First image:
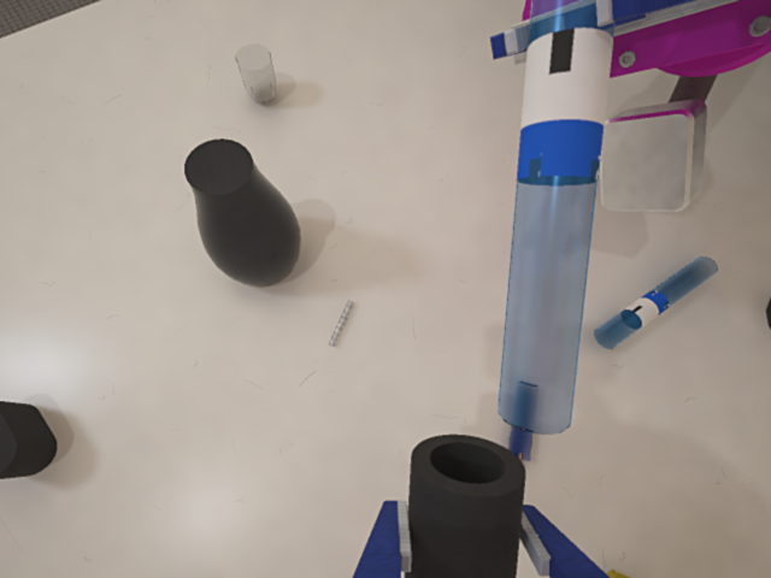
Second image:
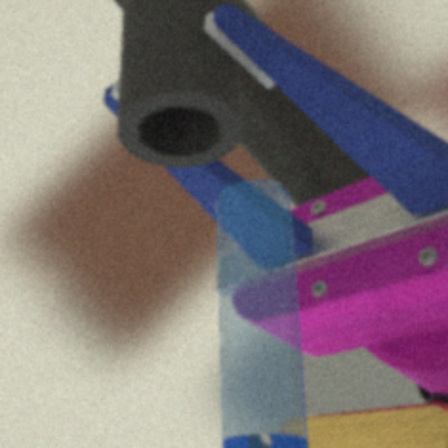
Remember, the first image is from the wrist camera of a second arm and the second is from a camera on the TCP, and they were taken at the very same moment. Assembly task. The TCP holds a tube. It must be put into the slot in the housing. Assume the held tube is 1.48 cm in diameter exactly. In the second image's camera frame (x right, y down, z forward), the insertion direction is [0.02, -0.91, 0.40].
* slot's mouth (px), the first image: (467, 461)
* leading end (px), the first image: (532, 419)
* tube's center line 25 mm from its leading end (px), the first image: (544, 303)
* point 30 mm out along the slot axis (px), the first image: (476, 340)
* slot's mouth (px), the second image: (179, 133)
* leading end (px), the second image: (252, 196)
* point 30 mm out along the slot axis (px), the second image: (179, 258)
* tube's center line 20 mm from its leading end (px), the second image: (257, 286)
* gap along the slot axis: 16.0 mm
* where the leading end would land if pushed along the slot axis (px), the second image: (249, 131)
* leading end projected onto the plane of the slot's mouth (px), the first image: (526, 489)
